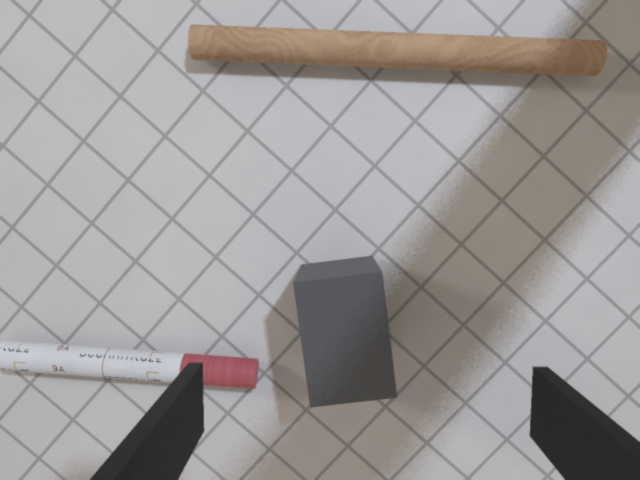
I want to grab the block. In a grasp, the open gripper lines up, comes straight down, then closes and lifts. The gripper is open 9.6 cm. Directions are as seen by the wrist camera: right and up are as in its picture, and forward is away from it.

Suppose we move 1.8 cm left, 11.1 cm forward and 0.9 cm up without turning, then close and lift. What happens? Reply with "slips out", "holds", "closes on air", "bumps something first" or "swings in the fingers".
holds

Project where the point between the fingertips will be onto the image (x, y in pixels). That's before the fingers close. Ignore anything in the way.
(311, 312)

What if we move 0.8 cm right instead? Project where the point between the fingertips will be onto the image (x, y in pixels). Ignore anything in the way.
(393, 398)

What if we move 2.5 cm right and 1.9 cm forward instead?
(436, 380)

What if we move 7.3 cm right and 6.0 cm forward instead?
(528, 352)

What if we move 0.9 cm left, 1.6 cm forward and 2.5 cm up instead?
(333, 305)

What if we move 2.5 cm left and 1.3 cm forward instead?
(284, 386)

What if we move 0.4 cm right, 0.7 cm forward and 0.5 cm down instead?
(375, 406)

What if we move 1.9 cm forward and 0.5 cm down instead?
(360, 395)
